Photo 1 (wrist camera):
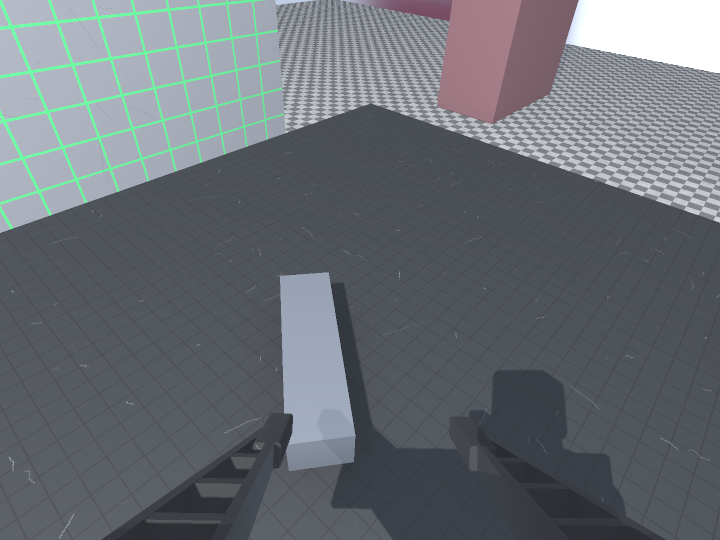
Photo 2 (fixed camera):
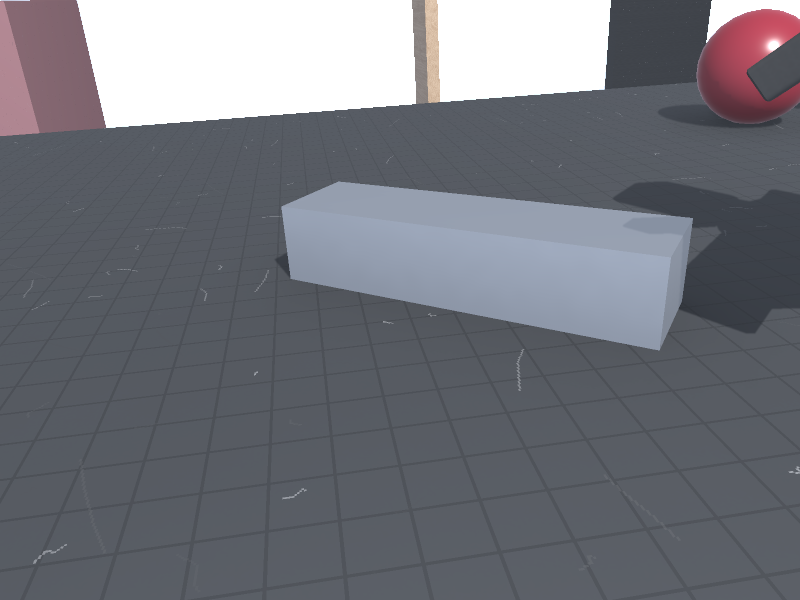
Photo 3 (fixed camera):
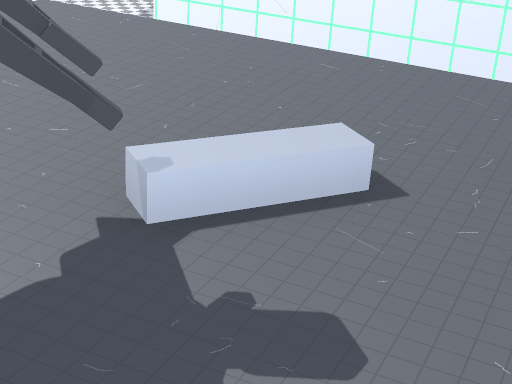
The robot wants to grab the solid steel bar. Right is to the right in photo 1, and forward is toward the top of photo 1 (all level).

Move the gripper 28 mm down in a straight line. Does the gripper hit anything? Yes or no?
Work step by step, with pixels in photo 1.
Path of the gripper's tip: (371, 425) to (367, 460)
Height above the table: 67 mm to 39 mm
Nothing is in the way.
Answer: No
